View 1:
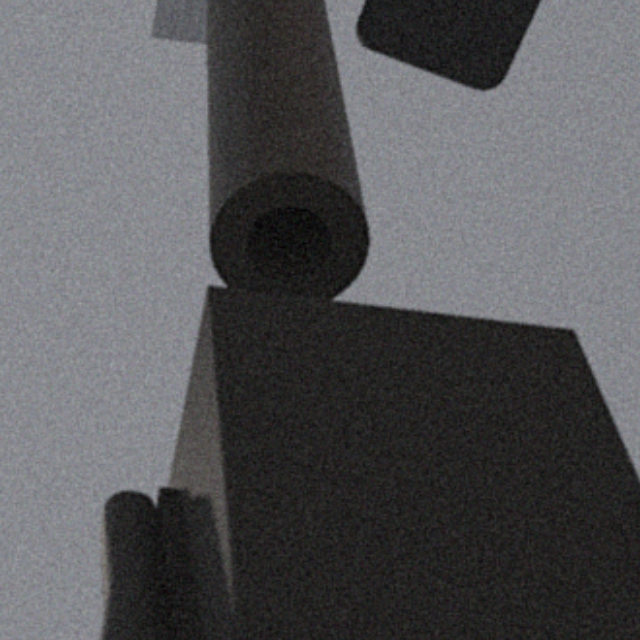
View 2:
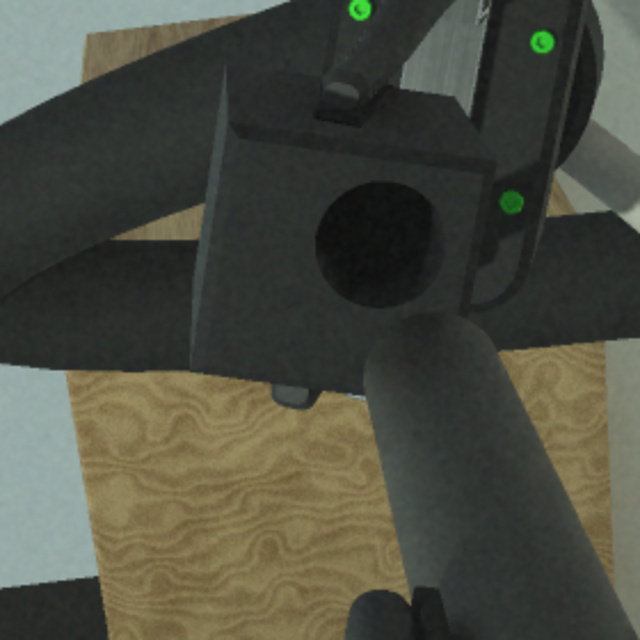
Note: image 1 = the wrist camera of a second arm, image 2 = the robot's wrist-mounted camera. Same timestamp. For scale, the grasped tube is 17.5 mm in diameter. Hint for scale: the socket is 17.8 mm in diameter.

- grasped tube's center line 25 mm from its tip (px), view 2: (456, 444)

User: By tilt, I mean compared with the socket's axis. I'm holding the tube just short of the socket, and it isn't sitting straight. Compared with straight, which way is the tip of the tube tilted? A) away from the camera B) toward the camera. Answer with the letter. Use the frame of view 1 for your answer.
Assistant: B

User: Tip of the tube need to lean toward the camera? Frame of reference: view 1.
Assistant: No
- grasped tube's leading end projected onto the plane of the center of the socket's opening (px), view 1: (307, 347)

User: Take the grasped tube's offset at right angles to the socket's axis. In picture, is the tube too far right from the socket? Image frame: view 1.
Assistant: No

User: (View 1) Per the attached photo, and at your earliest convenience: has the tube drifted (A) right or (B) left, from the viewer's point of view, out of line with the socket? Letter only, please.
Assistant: B
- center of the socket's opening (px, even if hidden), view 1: (401, 414)
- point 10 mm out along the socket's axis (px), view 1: (387, 357)
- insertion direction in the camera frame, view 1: [-0.03, 0.51, -0.86]
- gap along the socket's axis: 19.7 mm
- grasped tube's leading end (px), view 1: (289, 243)
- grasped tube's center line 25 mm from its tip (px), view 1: (279, 143)
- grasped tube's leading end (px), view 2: (433, 378)

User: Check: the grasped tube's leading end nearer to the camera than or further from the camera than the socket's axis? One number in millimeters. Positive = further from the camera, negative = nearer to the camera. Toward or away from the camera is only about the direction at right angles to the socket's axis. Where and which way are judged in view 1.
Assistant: -10.4
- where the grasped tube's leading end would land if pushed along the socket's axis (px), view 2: (416, 329)

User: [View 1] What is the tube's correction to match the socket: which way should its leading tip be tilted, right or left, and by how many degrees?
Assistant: Right, 2 degrees

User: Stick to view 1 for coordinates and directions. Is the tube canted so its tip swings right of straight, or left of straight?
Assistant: Left
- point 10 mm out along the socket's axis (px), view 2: (387, 266)
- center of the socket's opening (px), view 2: (380, 245)

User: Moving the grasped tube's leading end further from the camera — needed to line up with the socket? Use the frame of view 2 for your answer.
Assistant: no
